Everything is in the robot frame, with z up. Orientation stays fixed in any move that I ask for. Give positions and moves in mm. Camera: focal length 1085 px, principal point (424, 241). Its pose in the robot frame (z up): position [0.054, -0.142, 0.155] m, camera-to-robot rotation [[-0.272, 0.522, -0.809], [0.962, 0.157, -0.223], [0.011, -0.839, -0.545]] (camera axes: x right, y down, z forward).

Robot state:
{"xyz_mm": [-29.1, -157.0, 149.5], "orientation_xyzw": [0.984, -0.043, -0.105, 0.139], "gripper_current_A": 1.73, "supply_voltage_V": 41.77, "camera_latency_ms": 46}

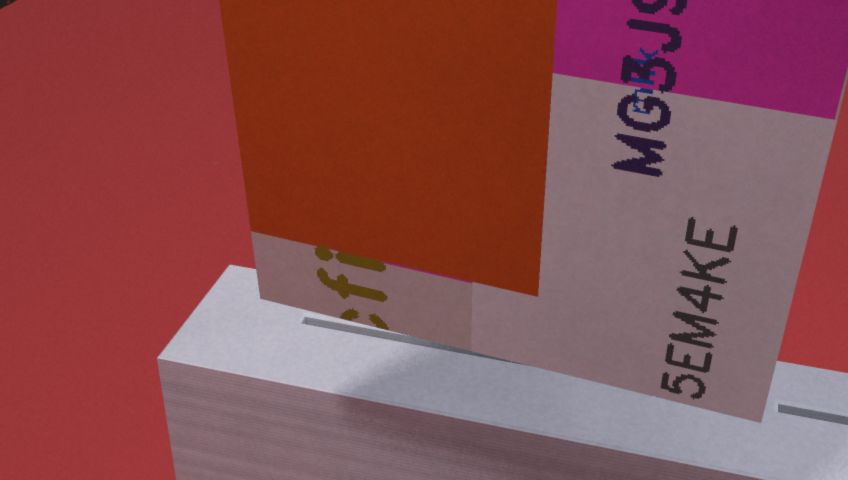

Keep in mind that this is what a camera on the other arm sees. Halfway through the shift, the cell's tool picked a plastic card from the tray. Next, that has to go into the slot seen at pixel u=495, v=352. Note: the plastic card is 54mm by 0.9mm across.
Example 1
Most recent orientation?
[0.984, -0.043, -0.105, 0.139]
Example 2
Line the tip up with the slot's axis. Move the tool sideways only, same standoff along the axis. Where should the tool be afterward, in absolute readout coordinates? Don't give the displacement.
[-54.3, -161.6, 149.5]
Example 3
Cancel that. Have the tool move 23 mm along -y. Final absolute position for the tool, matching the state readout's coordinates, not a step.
[-29.1, -180.0, 149.5]
